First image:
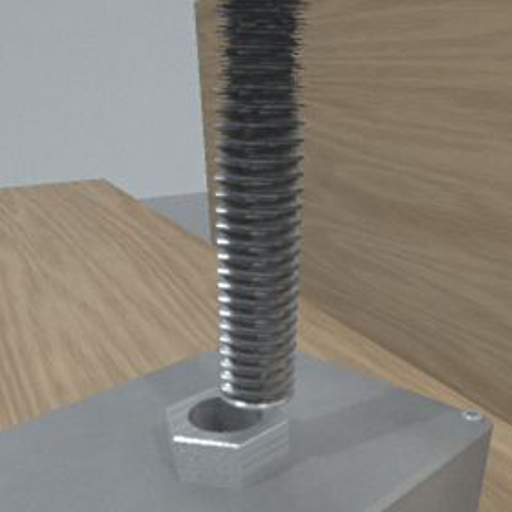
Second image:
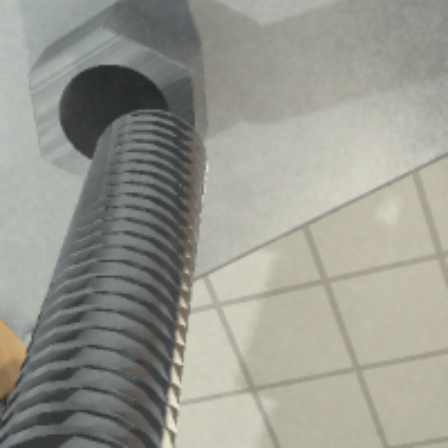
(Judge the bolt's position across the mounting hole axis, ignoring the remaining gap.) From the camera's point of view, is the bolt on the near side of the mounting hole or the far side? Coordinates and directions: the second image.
The far side.
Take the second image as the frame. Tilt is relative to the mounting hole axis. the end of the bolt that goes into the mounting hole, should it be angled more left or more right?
right
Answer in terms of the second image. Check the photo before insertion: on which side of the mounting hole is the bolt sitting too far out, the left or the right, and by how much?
The right, 8.9 mm
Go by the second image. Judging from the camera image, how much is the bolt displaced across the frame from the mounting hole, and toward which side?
8.9 mm toward the right
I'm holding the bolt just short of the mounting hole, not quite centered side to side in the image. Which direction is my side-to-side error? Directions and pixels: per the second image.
Rightward.
